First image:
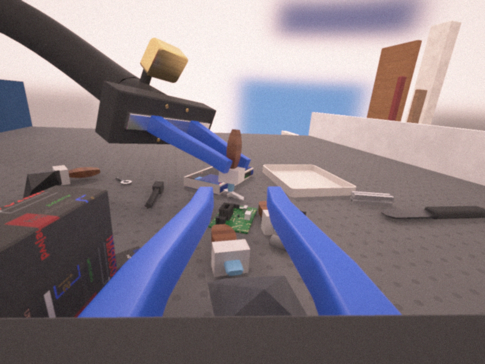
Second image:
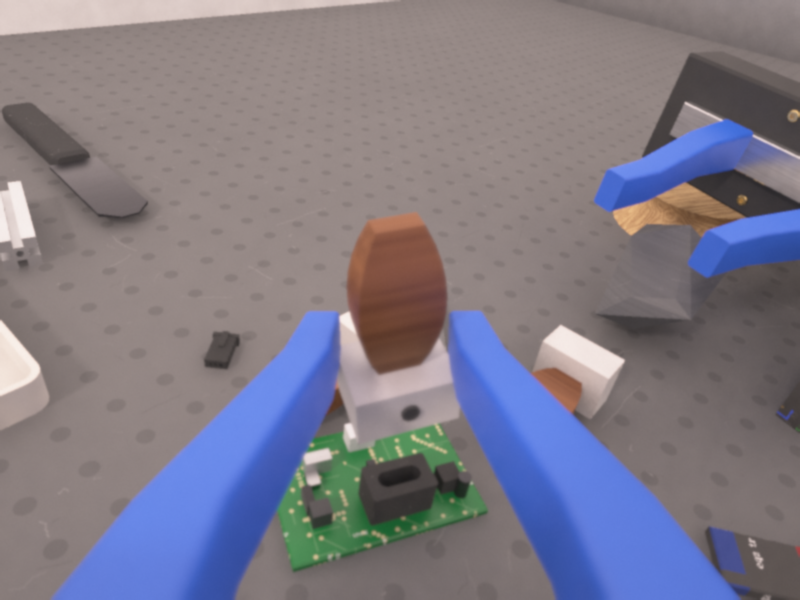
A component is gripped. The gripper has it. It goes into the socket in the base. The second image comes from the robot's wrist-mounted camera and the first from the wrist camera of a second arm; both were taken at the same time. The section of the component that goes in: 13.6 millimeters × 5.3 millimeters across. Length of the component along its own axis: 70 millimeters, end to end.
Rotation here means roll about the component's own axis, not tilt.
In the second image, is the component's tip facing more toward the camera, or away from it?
away
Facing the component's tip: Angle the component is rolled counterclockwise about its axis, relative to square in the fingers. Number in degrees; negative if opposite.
-17.9
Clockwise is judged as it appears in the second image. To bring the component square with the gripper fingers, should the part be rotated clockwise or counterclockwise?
clockwise
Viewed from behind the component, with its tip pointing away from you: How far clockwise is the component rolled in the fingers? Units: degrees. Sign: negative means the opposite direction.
-17.9
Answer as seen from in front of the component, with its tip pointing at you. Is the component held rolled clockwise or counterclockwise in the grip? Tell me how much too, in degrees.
17.9° clockwise
